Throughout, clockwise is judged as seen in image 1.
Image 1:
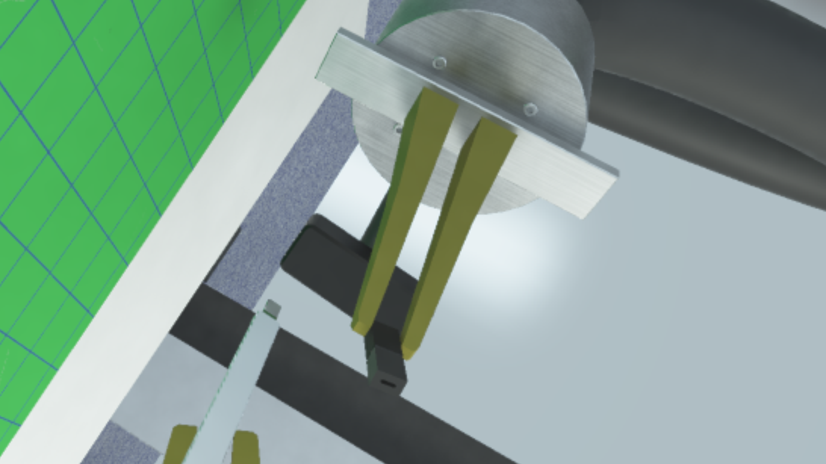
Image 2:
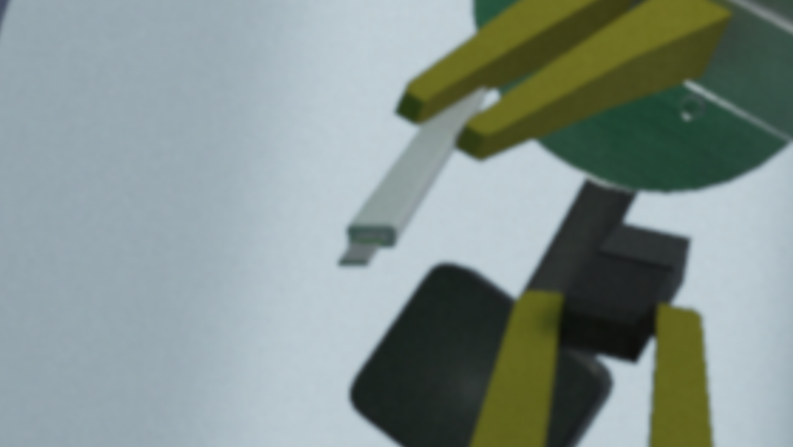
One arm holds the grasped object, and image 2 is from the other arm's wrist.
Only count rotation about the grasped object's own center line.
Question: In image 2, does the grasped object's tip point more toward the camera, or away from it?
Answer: toward
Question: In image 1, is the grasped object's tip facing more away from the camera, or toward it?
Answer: away
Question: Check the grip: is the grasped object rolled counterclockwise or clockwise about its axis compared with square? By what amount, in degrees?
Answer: 26 deg clockwise
